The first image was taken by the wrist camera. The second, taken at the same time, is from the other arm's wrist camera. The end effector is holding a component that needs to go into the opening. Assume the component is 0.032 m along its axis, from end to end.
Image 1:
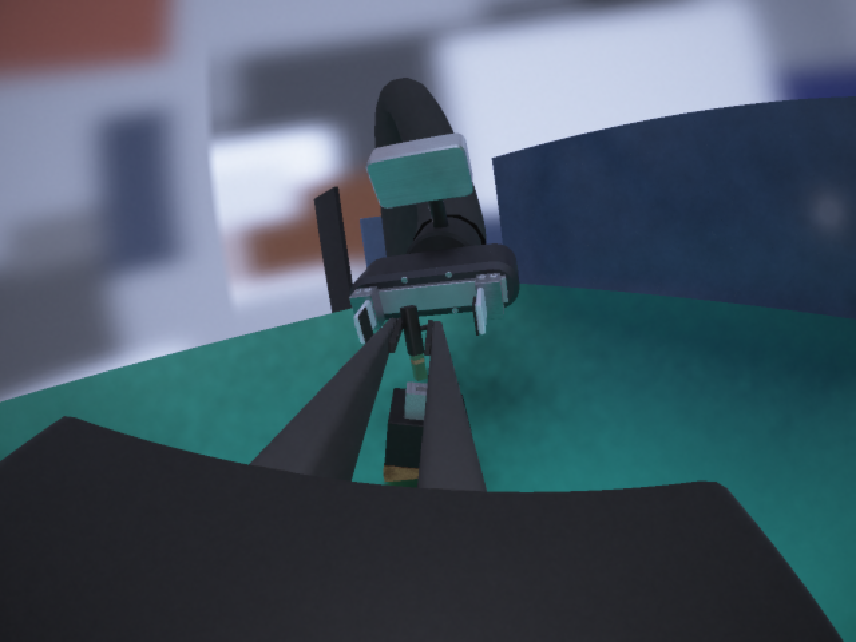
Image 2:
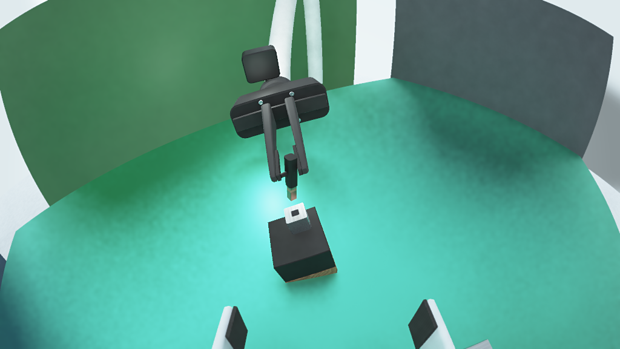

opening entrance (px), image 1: [421, 388]
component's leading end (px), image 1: [420, 378]
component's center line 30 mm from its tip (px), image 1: [408, 311]
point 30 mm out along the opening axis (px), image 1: [429, 325]
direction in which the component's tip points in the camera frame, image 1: [0.16, 0.97, 0.20]
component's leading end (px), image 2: [291, 198]
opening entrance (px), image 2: [295, 212]
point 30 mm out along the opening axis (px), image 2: [280, 178]
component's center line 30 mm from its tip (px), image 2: [290, 159]
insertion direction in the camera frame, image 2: [0.24, 0.76, 0.61]
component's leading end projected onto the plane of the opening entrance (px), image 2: [295, 205]
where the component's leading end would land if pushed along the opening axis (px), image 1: [418, 394]
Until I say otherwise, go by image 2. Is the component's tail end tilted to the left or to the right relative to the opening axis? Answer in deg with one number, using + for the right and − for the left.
15
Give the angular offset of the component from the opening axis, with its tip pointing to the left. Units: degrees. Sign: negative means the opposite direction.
15
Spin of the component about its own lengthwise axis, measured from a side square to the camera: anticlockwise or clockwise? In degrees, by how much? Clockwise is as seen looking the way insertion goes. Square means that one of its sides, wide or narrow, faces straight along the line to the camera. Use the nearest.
Unclear from this view: somewhere between 1° anticlockwise and 46° anticlockwise. A closer look or another angle would help.
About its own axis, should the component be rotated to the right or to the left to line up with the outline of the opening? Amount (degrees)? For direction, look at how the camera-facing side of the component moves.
Hard to tell from this view: probably between 33° left and 12° right. I'd look again from closer, or from another side.
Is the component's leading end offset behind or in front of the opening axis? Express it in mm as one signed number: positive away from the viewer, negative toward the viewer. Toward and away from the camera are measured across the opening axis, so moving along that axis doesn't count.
6.2
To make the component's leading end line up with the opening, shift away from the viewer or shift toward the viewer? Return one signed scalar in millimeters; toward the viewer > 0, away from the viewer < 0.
6.2
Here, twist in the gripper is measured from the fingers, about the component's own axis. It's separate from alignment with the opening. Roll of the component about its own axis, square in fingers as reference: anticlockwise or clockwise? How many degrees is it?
Hard to tell from this view: somewhere between 20° anticlockwise and 65° anticlockwise. A closer look or another angle would help.
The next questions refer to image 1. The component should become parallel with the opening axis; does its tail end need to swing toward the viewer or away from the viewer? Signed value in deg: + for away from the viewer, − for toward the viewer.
-1
